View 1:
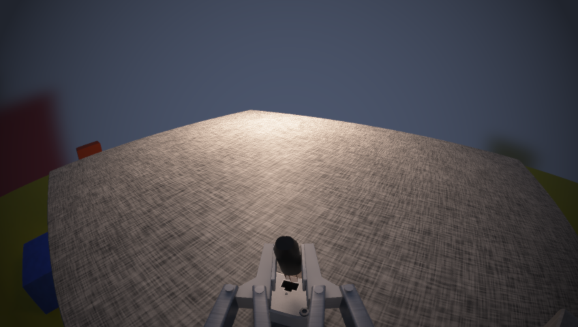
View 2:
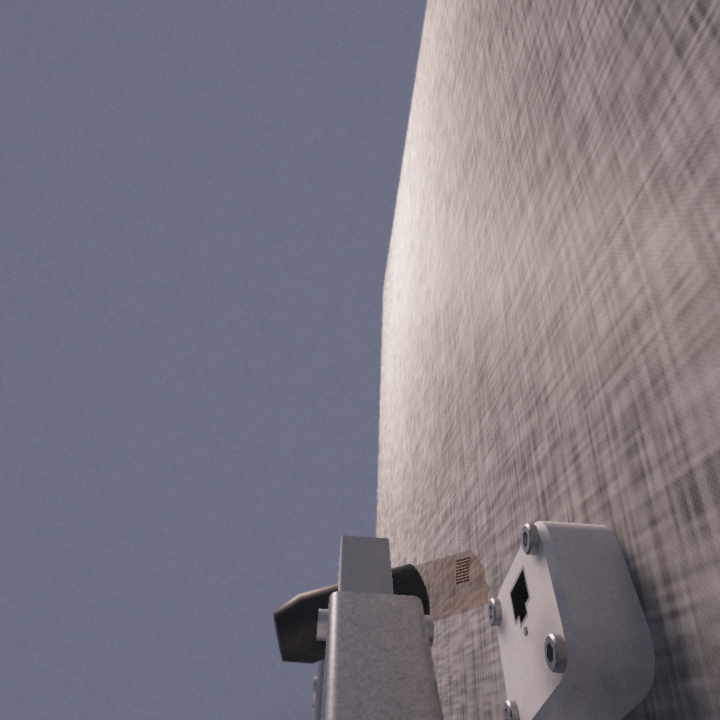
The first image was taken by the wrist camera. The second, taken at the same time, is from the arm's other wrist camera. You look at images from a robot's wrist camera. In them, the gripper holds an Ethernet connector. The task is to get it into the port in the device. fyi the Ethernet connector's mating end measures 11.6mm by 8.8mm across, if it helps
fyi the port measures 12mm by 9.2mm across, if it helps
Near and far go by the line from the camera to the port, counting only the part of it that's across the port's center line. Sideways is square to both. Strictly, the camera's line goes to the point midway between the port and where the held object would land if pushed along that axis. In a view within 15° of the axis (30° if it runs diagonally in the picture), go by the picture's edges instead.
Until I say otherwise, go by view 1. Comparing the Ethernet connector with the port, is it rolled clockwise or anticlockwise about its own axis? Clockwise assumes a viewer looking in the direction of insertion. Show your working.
Across its tip, its midline runs from (286, 275) to (302, 274)
Matched to the port, that would run from (286, 273) to (302, 276)
So it's rolled about 18° anticlockwise
Answer: Anticlockwise
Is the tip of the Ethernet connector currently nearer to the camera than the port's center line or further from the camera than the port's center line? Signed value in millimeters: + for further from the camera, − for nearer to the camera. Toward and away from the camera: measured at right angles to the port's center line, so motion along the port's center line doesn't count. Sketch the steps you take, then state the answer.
View 1: tip at (294, 275), port at (290, 285)
View 2: tip at (477, 577), port at (519, 595)
Let g be the gap along the axis, d the offset away from view 1's camera, and s the offset to the right in view 1
s ≈ 2.9 mm
In view 1 it looks 7.5 mm out along the axis: 0.6 g + 0.8 d - 0.01 s = 7.5
In view 2 it looks 9.5 mm out along the axis: 0.95 g + 0.21 d - 0.21 s = 9.5
Solving: g = 10.3 mm, d = 1.7 mm
Answer: 1.7
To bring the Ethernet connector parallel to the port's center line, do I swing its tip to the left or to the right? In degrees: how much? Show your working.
Tip at (294, 275)
30 mm back along its center line: (288, 257)
If it were straight, that would be at (294, 245)
The difference has a component of 5.8 px to the left
At about 1.63 px/mm, that's 5.8 / 1.63 = 3.6 mm
Its back end leans asin(3.6 / 30) = 7° that way, so its tip points to the right
Answer: 7° left
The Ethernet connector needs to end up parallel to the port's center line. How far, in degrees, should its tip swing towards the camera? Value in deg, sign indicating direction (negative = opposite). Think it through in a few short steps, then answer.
Tip at (294, 275)
30 mm back along its center line: (288, 257)
If it were straight, that would be at (294, 245)
The difference has a component of 10.3 px nearer to the camera
At about 1.12 px/mm, that's 10.3 / 1.12 = 9.2 mm
Its back end leans asin(9.2 / 30) = 18° that way, so its tip points further from the camera
Answer: 18
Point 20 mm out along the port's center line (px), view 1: (290, 268)
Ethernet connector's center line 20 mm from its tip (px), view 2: (399, 600)
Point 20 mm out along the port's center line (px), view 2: (436, 590)
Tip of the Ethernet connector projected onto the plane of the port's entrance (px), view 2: (519, 580)
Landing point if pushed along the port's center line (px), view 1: (294, 283)
